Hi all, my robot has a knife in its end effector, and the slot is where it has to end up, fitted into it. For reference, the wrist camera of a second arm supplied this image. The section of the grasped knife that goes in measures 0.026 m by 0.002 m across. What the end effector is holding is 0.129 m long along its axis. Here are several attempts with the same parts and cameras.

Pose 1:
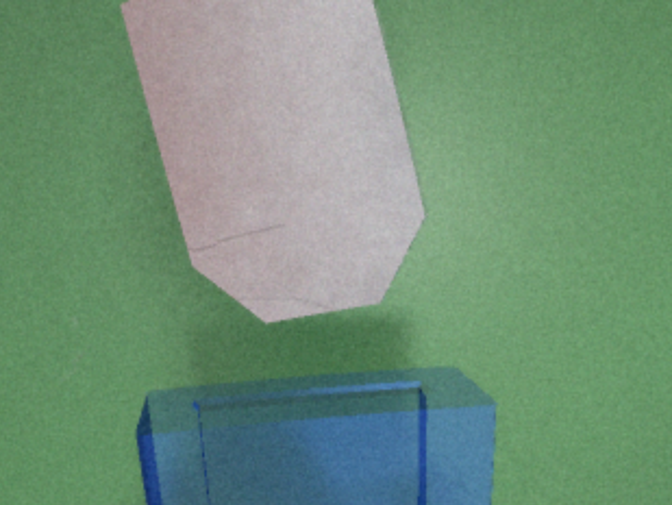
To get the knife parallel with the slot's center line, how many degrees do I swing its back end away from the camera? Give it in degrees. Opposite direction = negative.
-0.7
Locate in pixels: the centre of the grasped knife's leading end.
(322, 312)
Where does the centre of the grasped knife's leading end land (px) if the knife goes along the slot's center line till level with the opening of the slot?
(327, 420)

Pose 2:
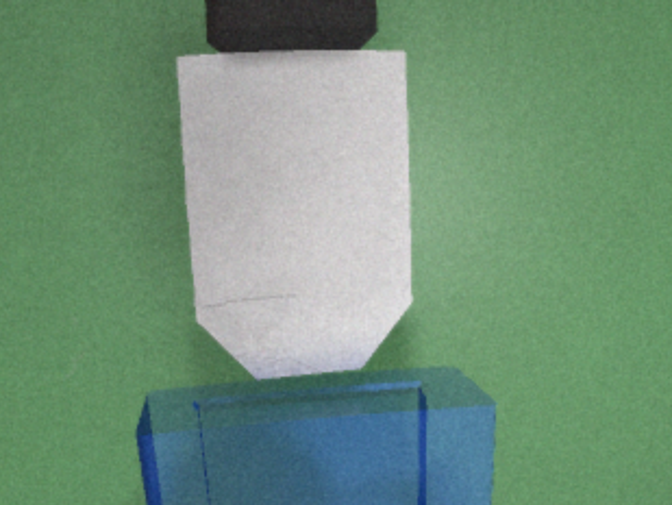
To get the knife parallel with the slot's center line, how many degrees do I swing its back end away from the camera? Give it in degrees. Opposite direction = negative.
0.0
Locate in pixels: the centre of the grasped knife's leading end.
(308, 372)
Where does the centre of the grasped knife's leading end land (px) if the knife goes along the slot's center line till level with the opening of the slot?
(309, 393)

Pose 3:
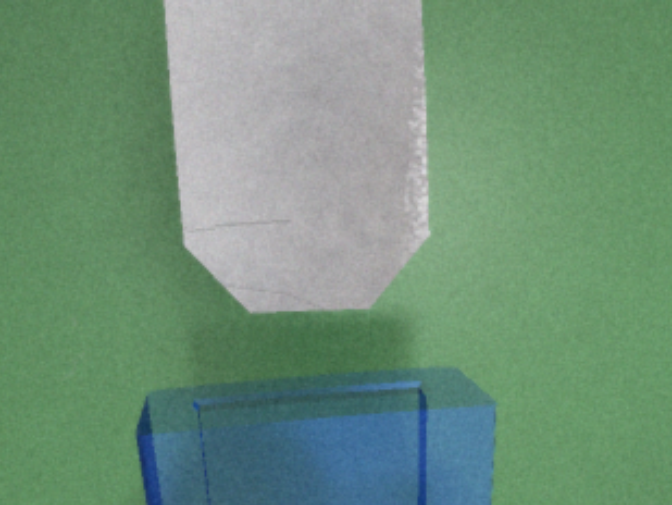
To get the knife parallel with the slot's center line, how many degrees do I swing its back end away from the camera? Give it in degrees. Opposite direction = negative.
2.0
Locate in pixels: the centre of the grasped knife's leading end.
(309, 309)
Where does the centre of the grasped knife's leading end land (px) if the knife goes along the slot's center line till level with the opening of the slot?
(314, 413)

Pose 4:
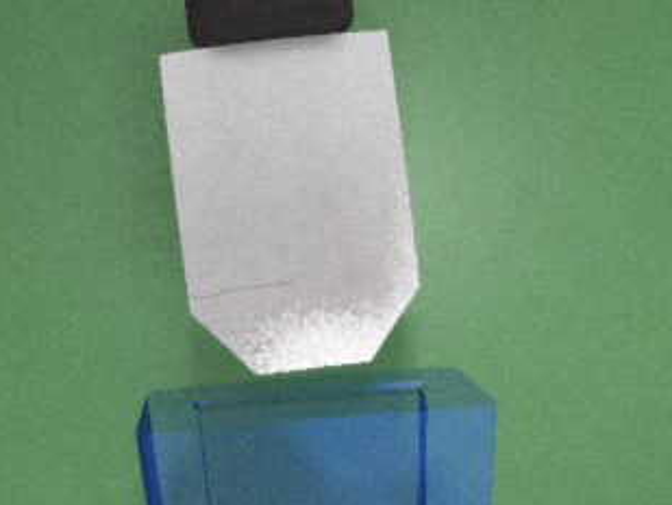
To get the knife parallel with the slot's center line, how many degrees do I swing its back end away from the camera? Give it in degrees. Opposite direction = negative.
-9.9
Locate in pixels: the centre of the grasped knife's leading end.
(313, 367)
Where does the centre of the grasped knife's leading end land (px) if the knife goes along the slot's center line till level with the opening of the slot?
(315, 406)

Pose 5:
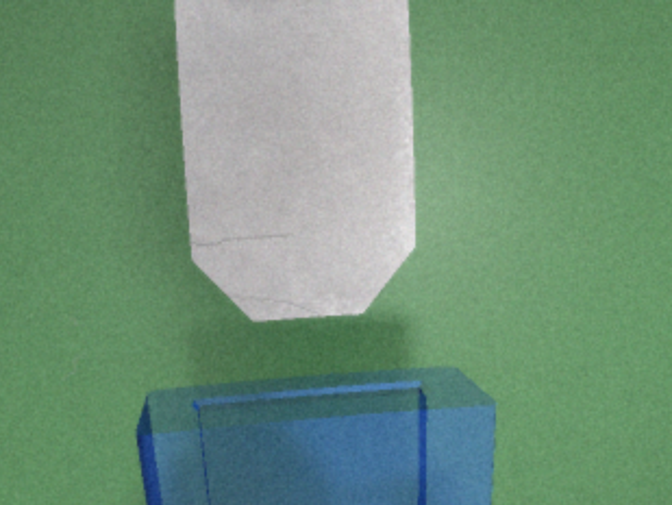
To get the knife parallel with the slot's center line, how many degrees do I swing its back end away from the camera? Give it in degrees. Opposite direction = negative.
0.0
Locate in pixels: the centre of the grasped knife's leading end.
(307, 316)
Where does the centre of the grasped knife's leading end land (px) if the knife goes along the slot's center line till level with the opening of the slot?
(311, 395)

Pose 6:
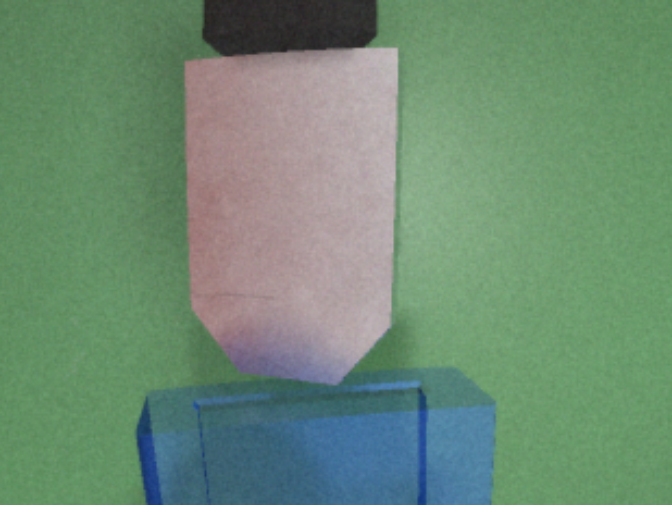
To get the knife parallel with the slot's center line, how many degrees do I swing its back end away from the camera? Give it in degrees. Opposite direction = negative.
1.4
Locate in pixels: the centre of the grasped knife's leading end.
(288, 377)
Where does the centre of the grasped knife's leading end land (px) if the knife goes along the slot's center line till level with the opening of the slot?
(289, 395)

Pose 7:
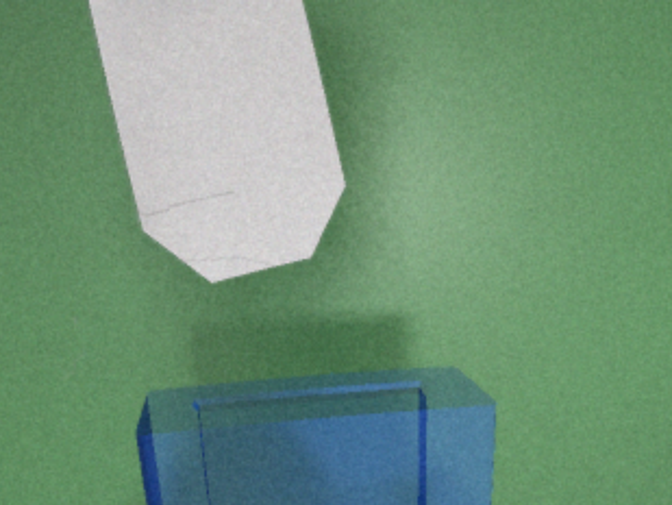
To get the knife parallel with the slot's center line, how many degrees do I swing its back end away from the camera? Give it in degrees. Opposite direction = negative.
-4.2
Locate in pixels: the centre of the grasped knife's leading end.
(260, 269)
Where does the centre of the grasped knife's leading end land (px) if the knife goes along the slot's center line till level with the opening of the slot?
(269, 391)
